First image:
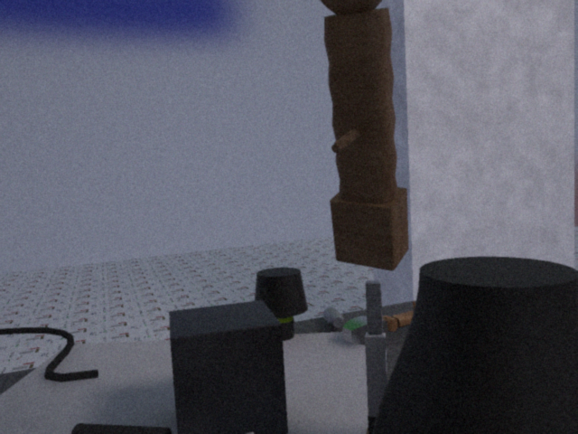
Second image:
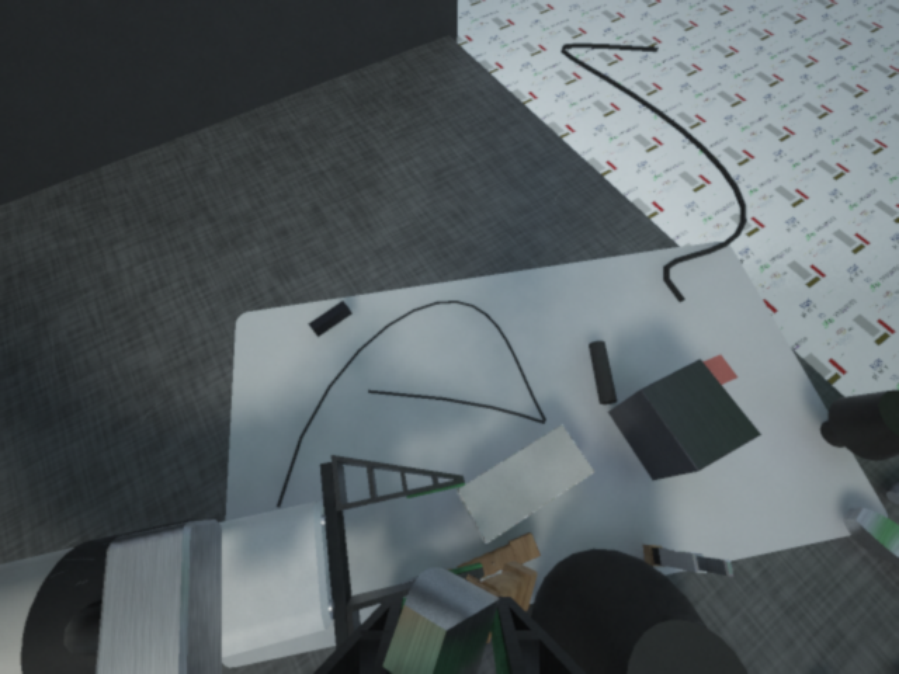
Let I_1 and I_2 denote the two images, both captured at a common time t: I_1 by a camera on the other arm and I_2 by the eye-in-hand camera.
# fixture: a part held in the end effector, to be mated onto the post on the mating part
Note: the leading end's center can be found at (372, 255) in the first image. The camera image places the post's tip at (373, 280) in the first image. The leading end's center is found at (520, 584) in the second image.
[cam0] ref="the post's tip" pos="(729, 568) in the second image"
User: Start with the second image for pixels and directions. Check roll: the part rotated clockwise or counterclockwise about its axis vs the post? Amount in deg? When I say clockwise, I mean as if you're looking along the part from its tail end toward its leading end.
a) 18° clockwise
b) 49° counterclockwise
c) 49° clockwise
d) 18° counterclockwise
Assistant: a
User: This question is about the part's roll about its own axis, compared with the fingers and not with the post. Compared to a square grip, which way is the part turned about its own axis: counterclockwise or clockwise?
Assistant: Clockwise
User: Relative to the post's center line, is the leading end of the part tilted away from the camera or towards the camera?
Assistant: Away
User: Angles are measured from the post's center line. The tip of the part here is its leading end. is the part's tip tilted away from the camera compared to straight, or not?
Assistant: yes
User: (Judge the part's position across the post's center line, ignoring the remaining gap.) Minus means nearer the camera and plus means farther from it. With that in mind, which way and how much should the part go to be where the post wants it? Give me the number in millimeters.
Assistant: +91 mm
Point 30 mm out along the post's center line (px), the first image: (370, 207)
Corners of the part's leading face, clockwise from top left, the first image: (353, 240), (409, 248), (393, 272), (334, 261)
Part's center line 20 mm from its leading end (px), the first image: (366, 165)
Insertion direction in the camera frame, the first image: [0.06, 0.99, 0.09]
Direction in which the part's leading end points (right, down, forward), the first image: [0.14, 0.90, 0.42]
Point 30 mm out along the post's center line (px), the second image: (783, 577)
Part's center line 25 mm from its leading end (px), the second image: (504, 594)
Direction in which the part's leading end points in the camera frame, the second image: [0.35, 0.41, 0.85]
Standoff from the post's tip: 28 mm
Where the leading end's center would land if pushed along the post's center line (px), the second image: (509, 575)
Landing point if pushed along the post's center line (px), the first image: (377, 382)
